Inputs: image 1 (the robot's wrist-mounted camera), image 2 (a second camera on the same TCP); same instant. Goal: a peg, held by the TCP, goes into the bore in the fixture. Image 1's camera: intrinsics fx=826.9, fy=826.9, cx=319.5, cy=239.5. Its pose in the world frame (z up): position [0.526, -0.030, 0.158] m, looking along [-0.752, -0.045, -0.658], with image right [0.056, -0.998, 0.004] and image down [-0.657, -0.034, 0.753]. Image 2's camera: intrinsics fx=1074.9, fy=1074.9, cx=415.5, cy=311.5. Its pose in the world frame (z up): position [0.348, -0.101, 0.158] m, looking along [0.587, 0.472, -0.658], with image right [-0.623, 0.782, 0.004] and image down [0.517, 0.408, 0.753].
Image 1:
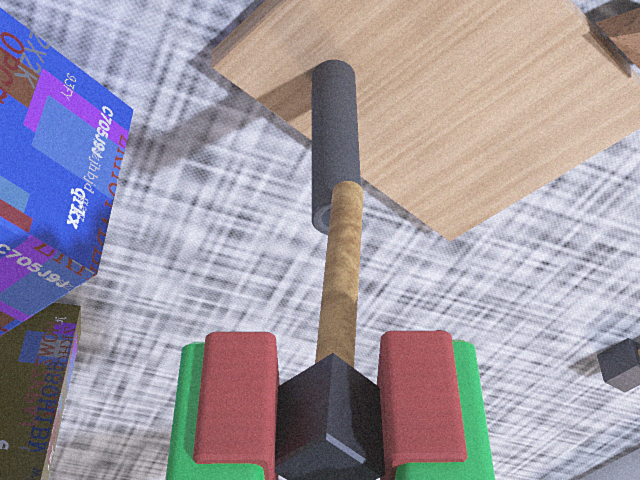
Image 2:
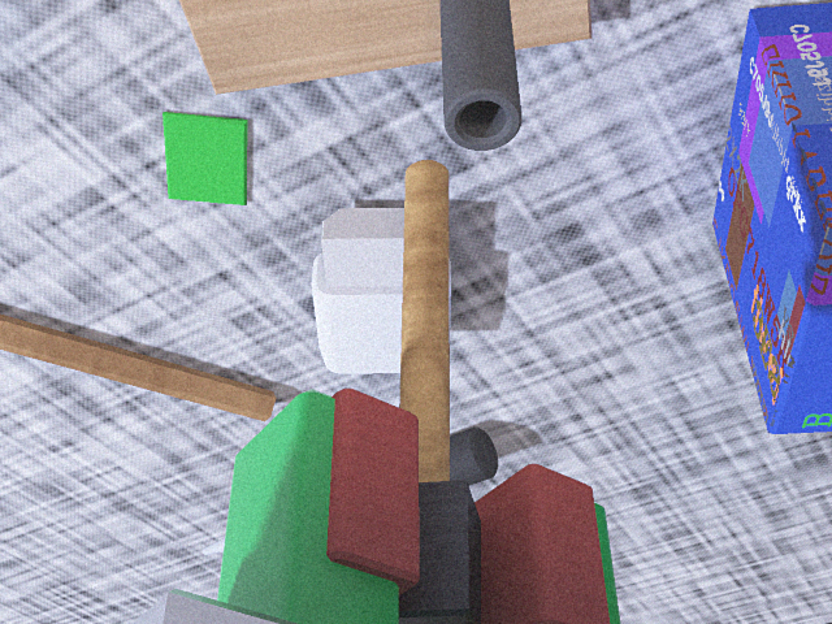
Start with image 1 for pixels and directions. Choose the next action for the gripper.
Swing the peg's tail end 4 degrees right and 8 degrees away from the camera, pivoting on its tip. Shift the peg 2 mm left and 9 mm away from the camera. Then guide it straight in.
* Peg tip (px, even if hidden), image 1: [348, 191]
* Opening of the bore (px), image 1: [337, 220]
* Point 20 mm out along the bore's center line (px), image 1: [339, 305]
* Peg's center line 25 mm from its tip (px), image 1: [340, 286]
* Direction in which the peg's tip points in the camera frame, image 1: [0.07, -0.65, 0.76]
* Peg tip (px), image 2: [427, 170]
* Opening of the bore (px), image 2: [483, 122]
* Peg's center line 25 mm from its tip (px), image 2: [425, 336]
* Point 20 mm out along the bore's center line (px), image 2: [491, 235]
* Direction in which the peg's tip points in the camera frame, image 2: [0.01, -0.85, 0.53]
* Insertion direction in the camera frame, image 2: [0.00, -0.75, 0.66]
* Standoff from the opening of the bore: 1 mm
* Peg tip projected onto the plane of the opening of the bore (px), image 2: [427, 163]
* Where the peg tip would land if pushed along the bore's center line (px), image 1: [348, 185]
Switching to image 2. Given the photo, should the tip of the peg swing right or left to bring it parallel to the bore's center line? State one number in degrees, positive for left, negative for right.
2
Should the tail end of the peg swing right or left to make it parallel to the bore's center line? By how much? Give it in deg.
Right, 2 degrees
